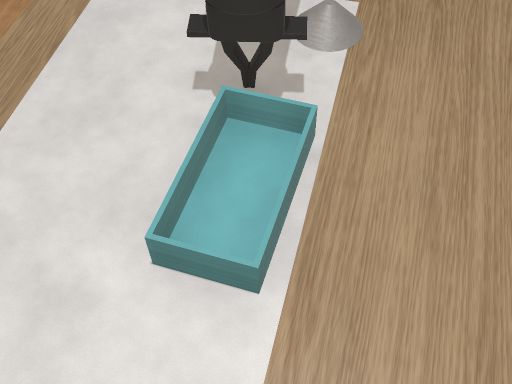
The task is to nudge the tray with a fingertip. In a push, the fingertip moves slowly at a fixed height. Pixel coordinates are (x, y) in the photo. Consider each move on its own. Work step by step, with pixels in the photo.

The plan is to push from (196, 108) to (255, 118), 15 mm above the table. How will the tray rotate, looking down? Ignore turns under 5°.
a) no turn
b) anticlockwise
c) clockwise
Center of mass: (239, 185)
Looking along the push, its line passes 68 mm left of the center of mass.
Pushing on the left turns it clockwise.
Answer: c

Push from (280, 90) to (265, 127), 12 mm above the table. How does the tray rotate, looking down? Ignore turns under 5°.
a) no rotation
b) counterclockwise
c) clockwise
Center of mass: (239, 185)
Looking along the push, its line passes 1 mm left of the center of mass.
That leaves almost no lever to turn it.
Answer: a
